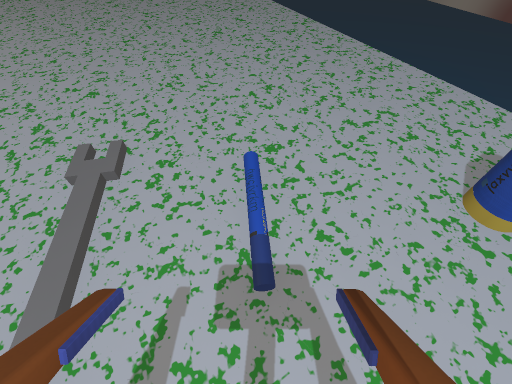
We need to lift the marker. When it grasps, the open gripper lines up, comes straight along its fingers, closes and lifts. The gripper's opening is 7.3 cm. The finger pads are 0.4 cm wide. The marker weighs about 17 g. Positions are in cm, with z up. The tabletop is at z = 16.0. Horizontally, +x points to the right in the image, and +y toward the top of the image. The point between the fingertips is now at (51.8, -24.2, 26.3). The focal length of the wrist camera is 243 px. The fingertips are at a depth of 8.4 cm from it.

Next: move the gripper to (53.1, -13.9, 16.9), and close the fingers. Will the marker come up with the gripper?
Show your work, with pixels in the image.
Open fingertips: (221, 206) and (300, 206)
Their height above the table: 0.9 cm
Way in: clear.
The fingers overlap it by 1.3 cm from their tips.
Width at the pads: 1.5 cm
Once gripped, the pads press on it about 5° from head-on.
Weight: about 17 g
Center of mass: (256, 209)
The pads can hold that.
Answer: Yes.
